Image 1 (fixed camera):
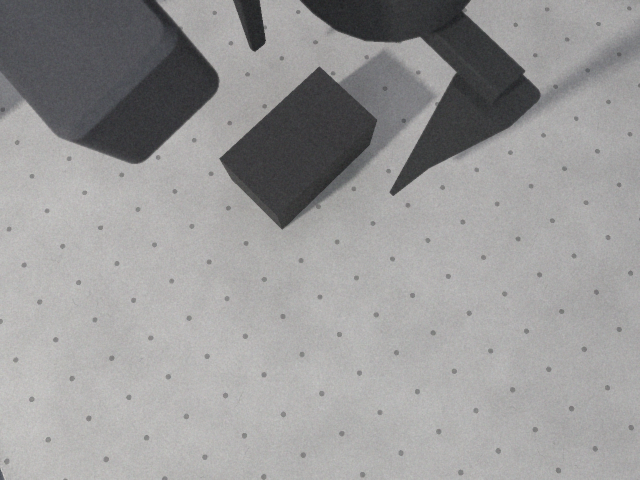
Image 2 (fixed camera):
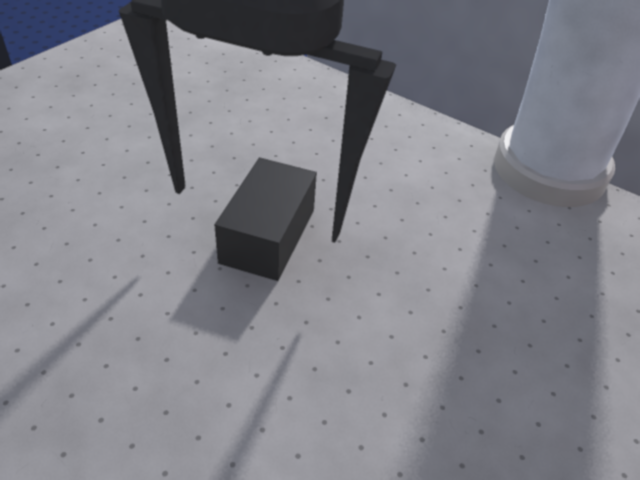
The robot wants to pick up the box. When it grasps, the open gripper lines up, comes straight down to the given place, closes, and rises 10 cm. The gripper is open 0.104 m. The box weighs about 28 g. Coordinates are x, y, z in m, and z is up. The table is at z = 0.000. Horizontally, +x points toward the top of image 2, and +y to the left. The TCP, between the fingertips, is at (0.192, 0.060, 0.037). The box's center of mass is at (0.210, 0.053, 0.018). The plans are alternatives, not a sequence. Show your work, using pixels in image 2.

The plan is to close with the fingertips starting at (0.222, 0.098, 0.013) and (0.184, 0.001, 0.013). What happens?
Open fingertips: (205, 206) and (346, 252)
Their height above the table: 0.013 m
Way in: clear.
The fingers overlap it by 0.023 m from their tips.
Width at the pads: 0.042 m
Once gripped, the pads press on it head-on.
Weight: about 28 g
Center of mass: (268, 216), 0.005 m horizontally from the middle of where it's gripped
The pads can hold that.
Answer: It's held firmly, and lifts cleanly.

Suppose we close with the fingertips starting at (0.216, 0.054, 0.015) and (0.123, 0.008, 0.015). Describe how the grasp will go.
Open fingertips: (268, 213) and (337, 327)
Their height above the table: 0.015 m
Way in: a finger hits the box at (273, 188).
Answer: A finger hits the box on the way in.

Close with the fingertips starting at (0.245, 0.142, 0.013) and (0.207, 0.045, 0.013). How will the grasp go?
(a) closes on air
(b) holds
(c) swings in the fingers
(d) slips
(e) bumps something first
Open fingertips: (146, 183) and (279, 225)
Their height above the table: 0.013 m
Way in: a finger hits the box at (278, 204).
Answer: e

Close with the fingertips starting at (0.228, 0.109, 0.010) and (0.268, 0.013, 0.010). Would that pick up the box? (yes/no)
Open fingertips: (190, 203) and (327, 173)
Their height above the table: 0.010 m
Way in: clear.
The fingers overlap it by 0.026 m from their tips.
They meet a corner or a slope.
That's too steep for friction to hold.
Answer: no

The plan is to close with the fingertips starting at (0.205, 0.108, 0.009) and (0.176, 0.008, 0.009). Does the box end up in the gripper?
Open fingertips: (187, 228) and (335, 266)
Their height above the table: 0.009 m
Way in: clear.
The fingers overlap it by 0.028 m from their tips.
Width at the pads: 0.042 m
Once gripped, the pads press on it head-on.
Weight: about 28 g
Center of mass: (268, 216), 0.020 m horizontally from the middle of where it's gripped
The pads can hold that.
Answer: Yes.

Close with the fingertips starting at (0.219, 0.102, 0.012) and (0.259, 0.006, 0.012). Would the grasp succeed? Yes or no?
Open fingertips: (197, 210) and (336, 179)
Their height above the table: 0.012 m
Way in: clear.
The fingers overlap it by 0.024 m from their tips.
They meet a corner or a slope.
That's too steep for friction to hold.
Answer: No

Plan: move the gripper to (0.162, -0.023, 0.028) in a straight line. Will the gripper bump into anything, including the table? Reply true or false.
Path of the gripper's tip: (255, 214) to (388, 264)
Height above the table: 0.037 m to 0.028 m
After 0.033 m, a finger hits the box at (230, 201).
Answer: true

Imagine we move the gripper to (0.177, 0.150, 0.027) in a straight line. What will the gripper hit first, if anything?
Path of the gripper's tip: (255, 214) to (108, 235)
Height above the table: 0.037 m to 0.027 m
After 0.034 m, a finger hits the box at (278, 242).
Answer: The box
